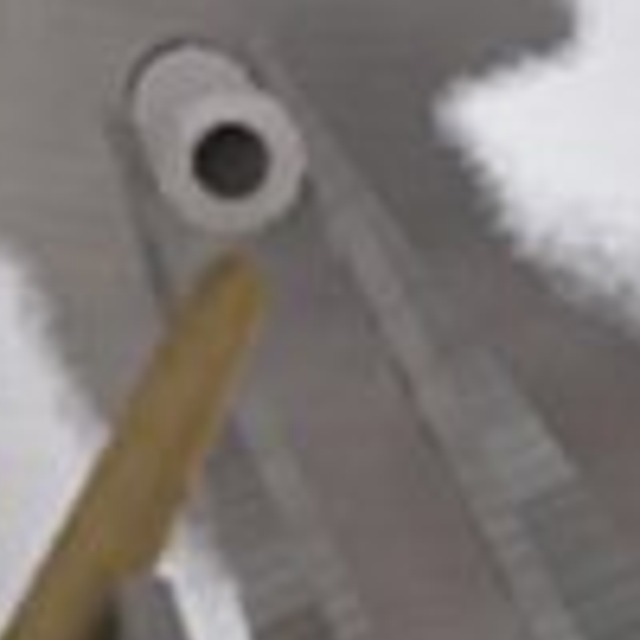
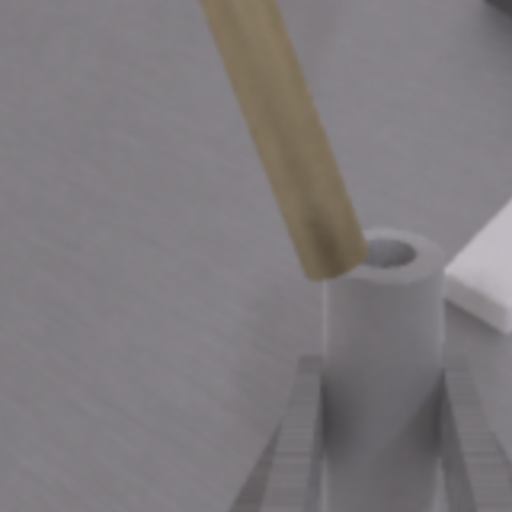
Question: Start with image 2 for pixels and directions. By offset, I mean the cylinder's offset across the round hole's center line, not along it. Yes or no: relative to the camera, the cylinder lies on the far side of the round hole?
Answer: No
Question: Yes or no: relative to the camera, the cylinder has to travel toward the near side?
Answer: No
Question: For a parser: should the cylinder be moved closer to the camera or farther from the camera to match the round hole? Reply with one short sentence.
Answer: It should be moved farther from the camera.
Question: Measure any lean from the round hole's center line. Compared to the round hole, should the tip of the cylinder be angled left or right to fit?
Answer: Left.
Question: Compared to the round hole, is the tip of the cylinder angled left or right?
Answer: Right.
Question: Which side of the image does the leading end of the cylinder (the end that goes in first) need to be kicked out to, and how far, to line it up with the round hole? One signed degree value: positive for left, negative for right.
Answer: 20°
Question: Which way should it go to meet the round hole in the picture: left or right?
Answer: Right
